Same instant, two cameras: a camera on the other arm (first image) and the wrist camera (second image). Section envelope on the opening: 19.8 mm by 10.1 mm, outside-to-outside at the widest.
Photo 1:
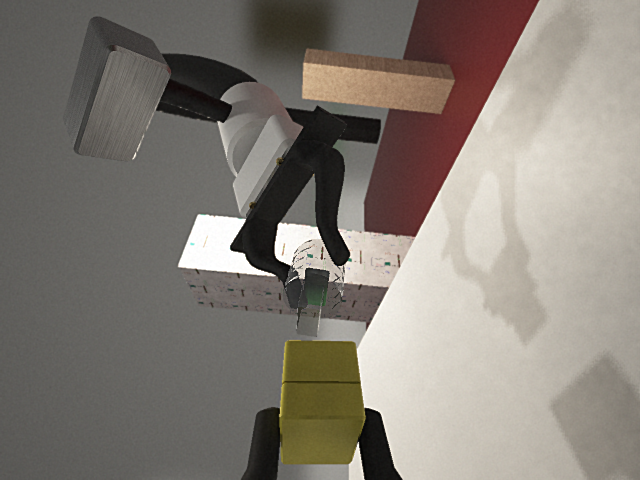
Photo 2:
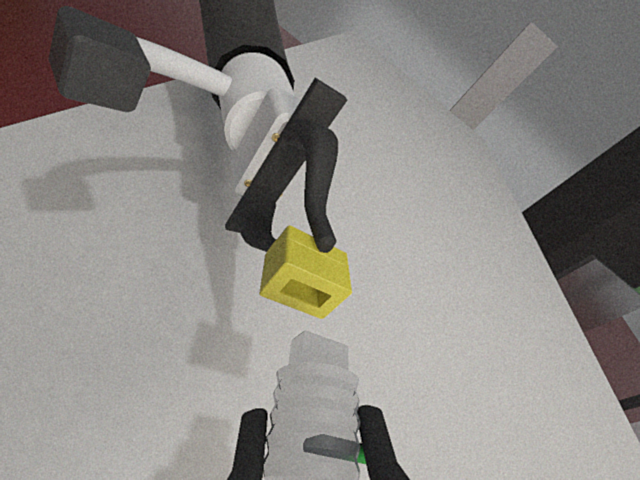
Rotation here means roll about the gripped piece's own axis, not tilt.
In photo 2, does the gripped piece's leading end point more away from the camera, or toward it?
Away
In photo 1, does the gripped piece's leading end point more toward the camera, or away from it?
Toward
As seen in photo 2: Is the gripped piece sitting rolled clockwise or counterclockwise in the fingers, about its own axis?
Clockwise
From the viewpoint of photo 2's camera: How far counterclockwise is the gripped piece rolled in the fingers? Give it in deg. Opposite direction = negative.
-28.6
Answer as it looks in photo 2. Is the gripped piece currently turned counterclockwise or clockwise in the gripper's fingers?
Clockwise
